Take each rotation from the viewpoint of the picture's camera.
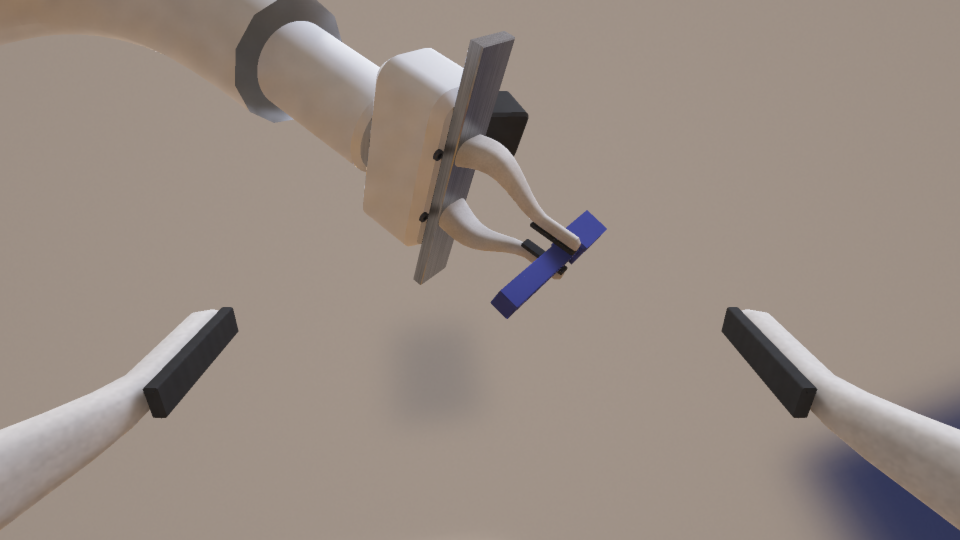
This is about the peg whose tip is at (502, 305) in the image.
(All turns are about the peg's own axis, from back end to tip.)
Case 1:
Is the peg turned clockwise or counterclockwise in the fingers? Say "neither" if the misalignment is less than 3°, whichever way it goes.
Clockwise
